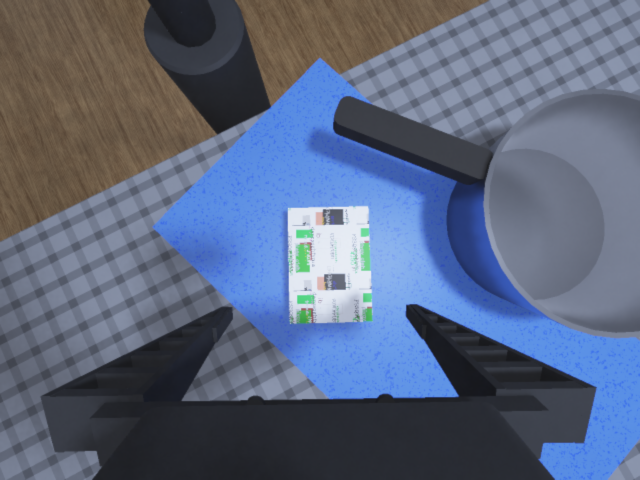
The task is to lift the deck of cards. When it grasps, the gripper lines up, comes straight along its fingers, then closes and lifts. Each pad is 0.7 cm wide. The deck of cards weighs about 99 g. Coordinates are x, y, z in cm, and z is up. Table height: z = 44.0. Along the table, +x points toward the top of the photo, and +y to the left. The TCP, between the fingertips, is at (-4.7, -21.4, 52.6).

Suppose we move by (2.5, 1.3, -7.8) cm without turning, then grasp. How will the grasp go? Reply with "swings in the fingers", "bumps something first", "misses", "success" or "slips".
bumps something first
